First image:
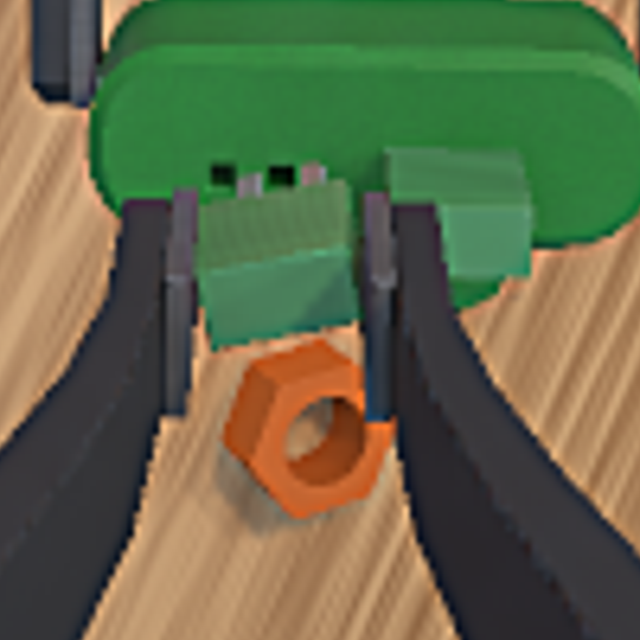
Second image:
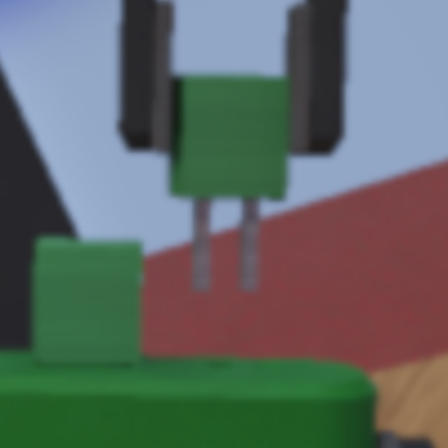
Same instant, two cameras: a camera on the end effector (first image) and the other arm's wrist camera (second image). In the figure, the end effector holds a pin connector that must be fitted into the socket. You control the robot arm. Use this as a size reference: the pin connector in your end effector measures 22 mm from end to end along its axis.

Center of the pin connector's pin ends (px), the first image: (281,178)
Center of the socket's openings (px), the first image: (250,178)
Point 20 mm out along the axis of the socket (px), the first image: (244,280)
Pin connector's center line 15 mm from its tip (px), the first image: (279,256)
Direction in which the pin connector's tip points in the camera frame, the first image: [-0.02, -0.27, 0.96]
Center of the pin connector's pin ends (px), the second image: (224,290)
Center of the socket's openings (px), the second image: (244,365)
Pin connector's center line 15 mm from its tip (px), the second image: (228,145)
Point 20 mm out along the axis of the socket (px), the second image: (250,176)
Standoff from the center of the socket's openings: 8.4 mm
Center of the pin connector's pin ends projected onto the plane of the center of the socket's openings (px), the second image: (222,370)
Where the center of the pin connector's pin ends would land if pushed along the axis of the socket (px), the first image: (282,139)
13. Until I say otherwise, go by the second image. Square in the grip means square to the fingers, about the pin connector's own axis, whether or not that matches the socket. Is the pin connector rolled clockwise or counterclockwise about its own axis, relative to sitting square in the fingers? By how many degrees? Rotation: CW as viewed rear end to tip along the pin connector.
12.5° counterclockwise
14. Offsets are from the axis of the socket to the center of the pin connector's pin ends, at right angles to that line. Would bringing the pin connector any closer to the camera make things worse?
Yes
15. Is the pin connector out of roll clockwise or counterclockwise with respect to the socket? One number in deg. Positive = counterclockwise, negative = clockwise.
+12.5
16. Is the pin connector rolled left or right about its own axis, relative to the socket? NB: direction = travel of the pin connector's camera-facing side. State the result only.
Right
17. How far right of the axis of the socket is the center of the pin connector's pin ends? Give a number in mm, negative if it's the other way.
-2.4
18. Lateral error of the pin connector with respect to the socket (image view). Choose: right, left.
Left
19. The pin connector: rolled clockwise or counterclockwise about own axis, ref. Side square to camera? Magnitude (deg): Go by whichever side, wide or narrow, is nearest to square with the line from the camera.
Hard to tell from this view: probably between 7.0° counterclockwise and 40.0° counterclockwise. A closer look or another angle would help.
